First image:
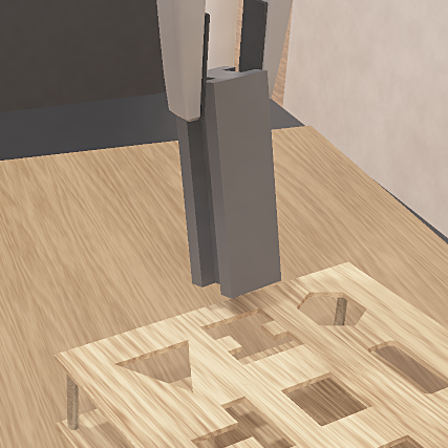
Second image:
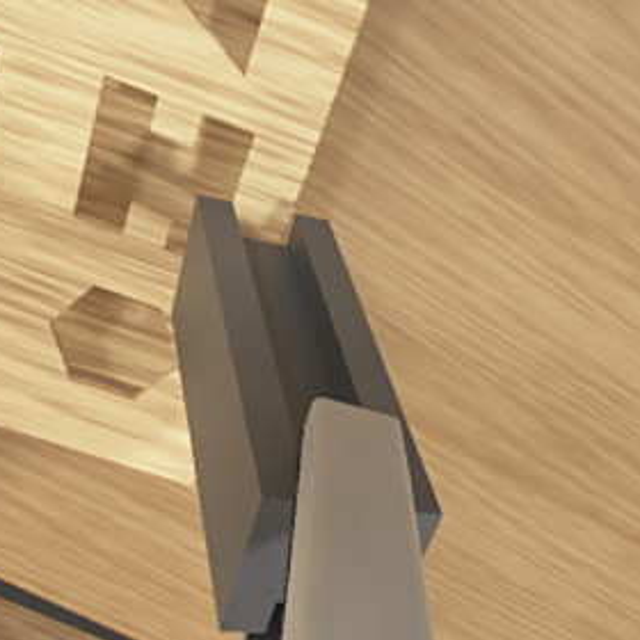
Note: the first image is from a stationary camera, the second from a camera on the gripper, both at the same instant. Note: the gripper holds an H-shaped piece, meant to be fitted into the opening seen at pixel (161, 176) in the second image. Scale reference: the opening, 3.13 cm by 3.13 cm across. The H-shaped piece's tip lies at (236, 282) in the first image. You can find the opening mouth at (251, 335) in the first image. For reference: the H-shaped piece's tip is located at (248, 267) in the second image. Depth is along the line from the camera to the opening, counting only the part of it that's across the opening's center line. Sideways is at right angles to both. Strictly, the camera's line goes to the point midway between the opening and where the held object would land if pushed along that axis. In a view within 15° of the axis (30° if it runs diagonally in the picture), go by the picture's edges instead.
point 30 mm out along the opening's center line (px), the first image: (257, 274)
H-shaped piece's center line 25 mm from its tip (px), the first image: (231, 227)
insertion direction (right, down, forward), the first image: [-0.01, 0.86, 0.51]
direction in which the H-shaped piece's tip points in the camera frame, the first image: [0.11, 0.94, 0.32]
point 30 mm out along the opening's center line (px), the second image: (136, 237)
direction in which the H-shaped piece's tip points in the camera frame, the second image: [-0.20, -0.69, 0.69]
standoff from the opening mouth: 12.2 mm
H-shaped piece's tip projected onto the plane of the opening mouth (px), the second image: (253, 242)
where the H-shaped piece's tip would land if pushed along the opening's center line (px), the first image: (234, 305)

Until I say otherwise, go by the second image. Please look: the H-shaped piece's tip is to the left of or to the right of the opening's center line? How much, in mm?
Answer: 22.4 mm right

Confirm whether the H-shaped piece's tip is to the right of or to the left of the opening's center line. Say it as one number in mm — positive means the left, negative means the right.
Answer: -22.4

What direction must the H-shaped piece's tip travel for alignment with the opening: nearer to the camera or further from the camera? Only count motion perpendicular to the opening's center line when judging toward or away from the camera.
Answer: nearer

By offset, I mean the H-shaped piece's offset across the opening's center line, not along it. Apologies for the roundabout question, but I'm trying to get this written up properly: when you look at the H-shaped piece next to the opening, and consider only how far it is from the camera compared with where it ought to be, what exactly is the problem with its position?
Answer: It's too far from the camera

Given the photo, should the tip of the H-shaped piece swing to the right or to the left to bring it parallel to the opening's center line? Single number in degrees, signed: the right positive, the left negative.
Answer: 13

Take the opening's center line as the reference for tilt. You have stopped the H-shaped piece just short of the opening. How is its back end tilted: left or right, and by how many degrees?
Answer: Right, 13°

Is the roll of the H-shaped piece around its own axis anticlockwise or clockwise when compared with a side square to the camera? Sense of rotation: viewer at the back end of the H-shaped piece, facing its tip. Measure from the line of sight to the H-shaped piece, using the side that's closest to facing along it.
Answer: clockwise

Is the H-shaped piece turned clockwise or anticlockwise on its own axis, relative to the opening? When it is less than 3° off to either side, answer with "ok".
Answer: anticlockwise

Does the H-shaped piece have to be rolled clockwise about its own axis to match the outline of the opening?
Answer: yes
